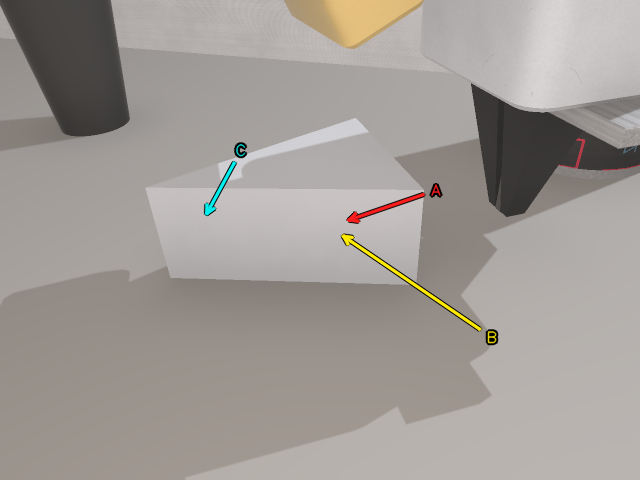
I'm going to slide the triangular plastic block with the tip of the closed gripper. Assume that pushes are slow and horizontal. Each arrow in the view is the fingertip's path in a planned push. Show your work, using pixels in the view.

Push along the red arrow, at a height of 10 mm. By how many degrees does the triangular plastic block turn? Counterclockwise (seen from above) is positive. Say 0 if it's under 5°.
Center of mass: [313, 207]
Path: [423, 194] to [349, 220]
Looking along the push, its line passes 1 mm left of the center of mass.
That leaves almost no lever to turn it.
Answer: 0
